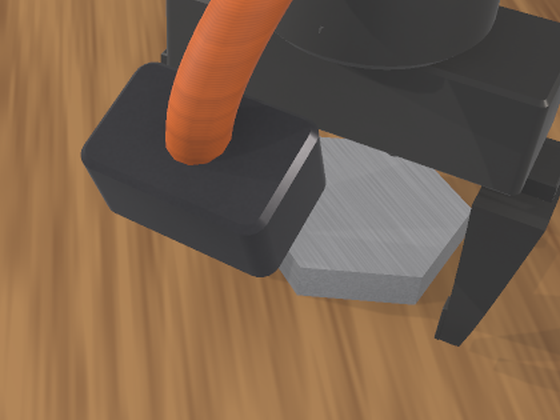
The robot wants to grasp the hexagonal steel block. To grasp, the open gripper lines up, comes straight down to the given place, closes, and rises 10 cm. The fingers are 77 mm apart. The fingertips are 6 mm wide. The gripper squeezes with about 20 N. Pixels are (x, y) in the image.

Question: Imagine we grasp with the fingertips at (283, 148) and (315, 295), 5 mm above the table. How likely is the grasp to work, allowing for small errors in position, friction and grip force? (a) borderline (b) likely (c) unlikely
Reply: a
